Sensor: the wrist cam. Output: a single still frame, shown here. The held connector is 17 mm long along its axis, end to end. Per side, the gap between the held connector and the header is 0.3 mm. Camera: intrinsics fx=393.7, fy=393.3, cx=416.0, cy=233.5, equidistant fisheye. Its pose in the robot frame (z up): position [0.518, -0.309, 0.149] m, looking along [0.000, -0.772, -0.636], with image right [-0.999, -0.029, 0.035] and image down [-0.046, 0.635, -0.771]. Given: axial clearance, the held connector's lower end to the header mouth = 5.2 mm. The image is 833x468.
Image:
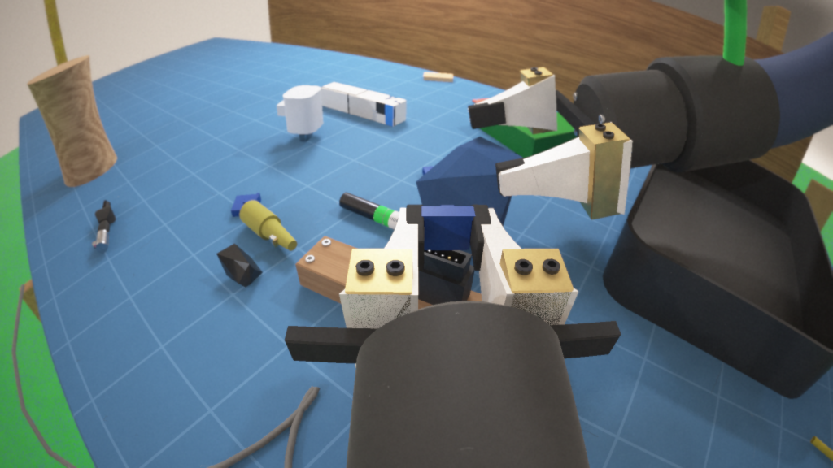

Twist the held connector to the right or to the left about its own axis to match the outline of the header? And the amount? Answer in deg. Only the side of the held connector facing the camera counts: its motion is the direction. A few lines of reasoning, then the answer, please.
Across its lower end, its midline runs from (423, 245) to (468, 245)
Matched to the header, that would run from (425, 239) to (467, 252)
So it's rolled about 26° to the right
So: left, 26°
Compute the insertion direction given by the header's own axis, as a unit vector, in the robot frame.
[0.00, 0.00, -1.00]
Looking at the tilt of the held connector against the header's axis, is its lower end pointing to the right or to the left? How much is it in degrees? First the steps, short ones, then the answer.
Lower end at (446, 245)
10 mm back along its center line: (447, 226)
If it were straight, that would be at (448, 226)
The difference has a component of 0.9 px to the left
At about 2.64 px/mm, that's 0.9 / 2.64 = 0.3 mm
Its top leans asin(0.3 / 10) = 2° that way, so its lower end points to the right
So: right, 2°
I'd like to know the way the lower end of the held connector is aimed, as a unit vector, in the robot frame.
[-0.04, 0.00, -1.00]
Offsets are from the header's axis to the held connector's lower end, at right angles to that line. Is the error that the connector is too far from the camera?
No
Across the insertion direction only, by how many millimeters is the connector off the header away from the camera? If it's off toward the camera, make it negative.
-1.6 mm
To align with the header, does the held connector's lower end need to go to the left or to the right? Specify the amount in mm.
left, 1.0 mm
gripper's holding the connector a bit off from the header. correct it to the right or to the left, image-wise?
to the left
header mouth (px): (442, 252)
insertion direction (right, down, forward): [-0.04, 0.77, 0.64]
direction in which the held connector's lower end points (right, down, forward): [0.00, 0.77, 0.64]
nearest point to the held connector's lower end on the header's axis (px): (443, 243)
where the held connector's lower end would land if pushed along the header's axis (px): (444, 255)
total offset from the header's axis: 1.9 mm
